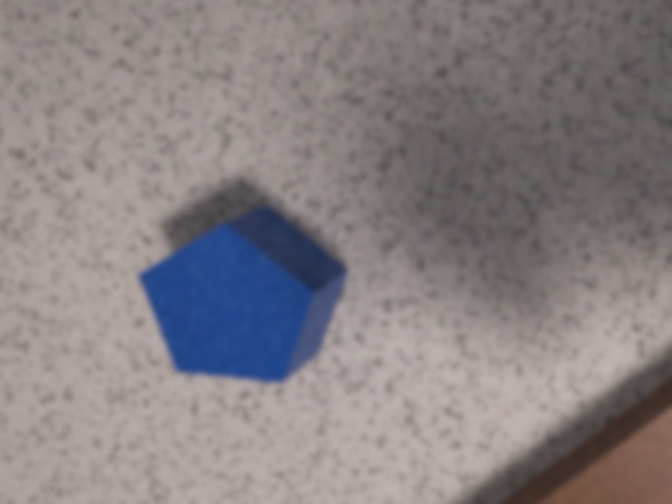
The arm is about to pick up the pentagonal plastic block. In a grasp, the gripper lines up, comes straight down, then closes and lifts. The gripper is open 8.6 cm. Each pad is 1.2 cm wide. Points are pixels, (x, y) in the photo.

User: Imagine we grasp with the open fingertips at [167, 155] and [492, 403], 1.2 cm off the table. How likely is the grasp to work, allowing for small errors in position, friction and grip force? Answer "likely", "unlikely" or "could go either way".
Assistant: could go either way
